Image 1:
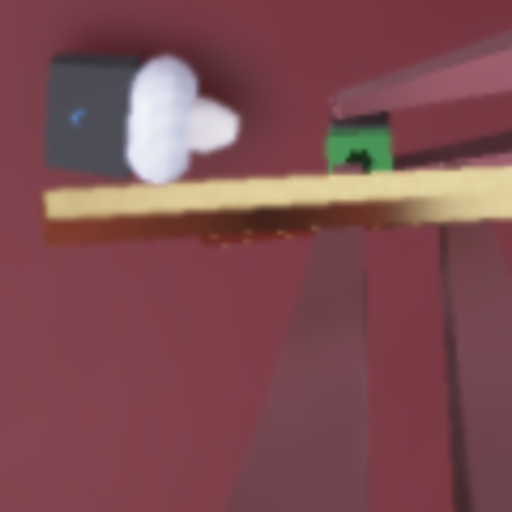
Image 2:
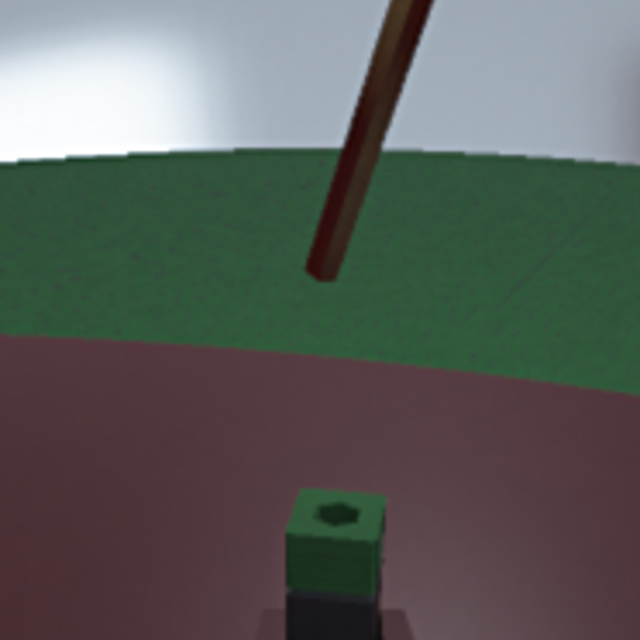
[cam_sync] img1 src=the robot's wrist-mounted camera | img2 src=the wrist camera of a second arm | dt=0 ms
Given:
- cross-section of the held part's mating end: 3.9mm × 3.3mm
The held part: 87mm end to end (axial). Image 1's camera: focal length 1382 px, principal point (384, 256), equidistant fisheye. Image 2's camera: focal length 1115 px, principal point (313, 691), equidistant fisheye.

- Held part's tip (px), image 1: (209, 232)
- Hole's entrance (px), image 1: (359, 164)
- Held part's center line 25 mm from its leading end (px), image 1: (260, 225)
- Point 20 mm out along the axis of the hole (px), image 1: (358, 200)
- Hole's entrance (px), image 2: (337, 513)
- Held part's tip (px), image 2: (321, 271)
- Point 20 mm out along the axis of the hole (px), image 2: (343, 300)
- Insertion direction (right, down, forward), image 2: [-0.01, 0.79, 0.62]
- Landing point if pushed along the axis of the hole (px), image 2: (318, 424)
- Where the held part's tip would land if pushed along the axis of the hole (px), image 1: (223, 199)

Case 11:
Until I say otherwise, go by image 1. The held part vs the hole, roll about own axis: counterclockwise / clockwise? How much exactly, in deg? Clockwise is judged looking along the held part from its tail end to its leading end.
Can't tell exactly from this view: probably between 12° clockwise and 24° counterclockwise. A closer look or another angle would help.

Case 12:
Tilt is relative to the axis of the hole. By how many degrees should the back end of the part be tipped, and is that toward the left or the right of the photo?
19°, toward the left.

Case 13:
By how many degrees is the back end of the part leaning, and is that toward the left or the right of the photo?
19°, toward the right.

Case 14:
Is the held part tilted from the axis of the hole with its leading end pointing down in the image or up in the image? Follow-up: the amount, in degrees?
Down, 16°

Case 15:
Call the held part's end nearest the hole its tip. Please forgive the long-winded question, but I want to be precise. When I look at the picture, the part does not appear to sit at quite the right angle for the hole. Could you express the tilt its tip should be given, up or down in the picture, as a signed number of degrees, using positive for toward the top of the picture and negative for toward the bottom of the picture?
+16°

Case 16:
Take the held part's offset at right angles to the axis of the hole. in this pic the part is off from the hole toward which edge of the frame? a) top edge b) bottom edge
b

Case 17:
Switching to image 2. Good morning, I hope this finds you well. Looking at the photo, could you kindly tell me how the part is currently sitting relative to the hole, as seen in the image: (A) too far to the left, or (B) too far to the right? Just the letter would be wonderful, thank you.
A

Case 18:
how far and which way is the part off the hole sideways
2.0 mm left
